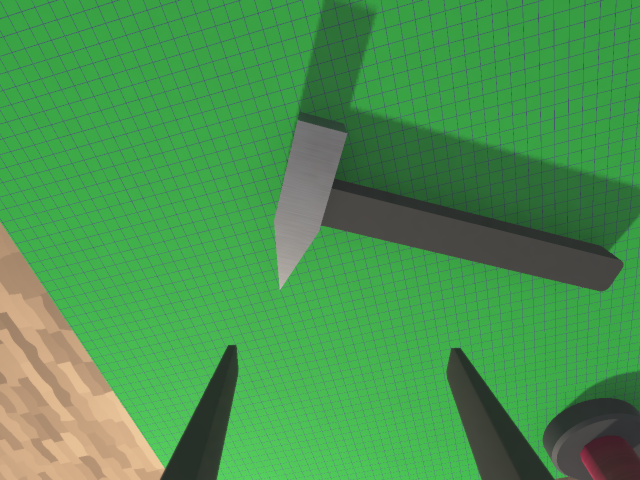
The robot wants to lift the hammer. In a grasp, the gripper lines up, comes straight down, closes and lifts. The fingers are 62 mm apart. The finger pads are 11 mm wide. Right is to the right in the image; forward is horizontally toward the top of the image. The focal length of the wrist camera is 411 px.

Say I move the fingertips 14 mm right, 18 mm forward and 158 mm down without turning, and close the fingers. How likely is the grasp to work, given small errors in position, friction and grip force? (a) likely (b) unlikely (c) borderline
b

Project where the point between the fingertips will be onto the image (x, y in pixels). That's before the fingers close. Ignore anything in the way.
(350, 157)

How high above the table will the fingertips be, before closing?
16 mm
